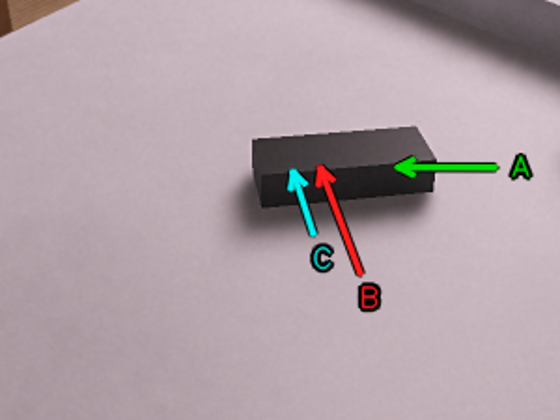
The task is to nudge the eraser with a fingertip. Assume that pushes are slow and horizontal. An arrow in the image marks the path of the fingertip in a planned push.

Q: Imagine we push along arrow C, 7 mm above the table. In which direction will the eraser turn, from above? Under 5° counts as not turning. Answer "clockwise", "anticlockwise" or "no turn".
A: clockwise
